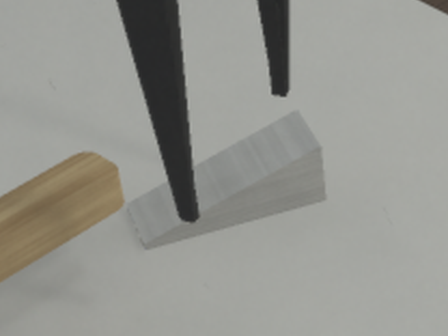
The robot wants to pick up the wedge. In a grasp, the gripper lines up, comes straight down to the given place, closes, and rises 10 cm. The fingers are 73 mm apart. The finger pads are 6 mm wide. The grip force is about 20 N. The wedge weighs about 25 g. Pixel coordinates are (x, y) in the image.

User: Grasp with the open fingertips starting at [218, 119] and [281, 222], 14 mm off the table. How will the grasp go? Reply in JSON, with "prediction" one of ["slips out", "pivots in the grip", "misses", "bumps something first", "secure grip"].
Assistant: {"prediction": "secure grip"}
